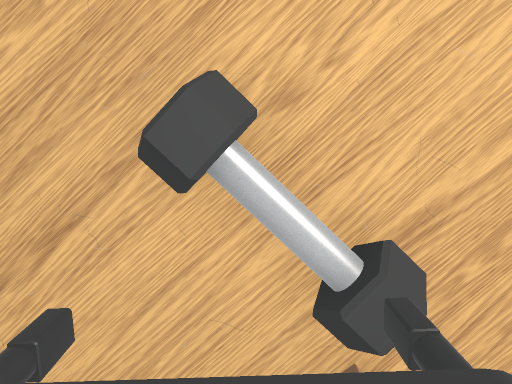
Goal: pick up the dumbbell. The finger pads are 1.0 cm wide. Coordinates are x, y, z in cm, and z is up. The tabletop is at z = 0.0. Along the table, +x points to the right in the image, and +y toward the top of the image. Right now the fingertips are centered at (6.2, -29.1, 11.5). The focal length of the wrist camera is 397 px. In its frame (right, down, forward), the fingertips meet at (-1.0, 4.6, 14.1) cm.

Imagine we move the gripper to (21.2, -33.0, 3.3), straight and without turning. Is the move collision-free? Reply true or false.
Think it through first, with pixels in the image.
Path of the gripper's tip: (229, 320) to (497, 314)
Height above the table: 11.5 cm to 3.3 cm
After 12.9 cm, a finger hits the dumbbell at (342, 319).
Answer: false

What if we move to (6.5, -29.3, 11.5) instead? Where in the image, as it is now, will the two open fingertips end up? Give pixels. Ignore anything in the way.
(81, 328) and (390, 318)

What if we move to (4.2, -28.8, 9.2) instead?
(48, 291) and (317, 283)

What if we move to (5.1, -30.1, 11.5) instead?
(44, 349) and (351, 340)

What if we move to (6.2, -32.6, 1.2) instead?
(150, 296) and (326, 291)
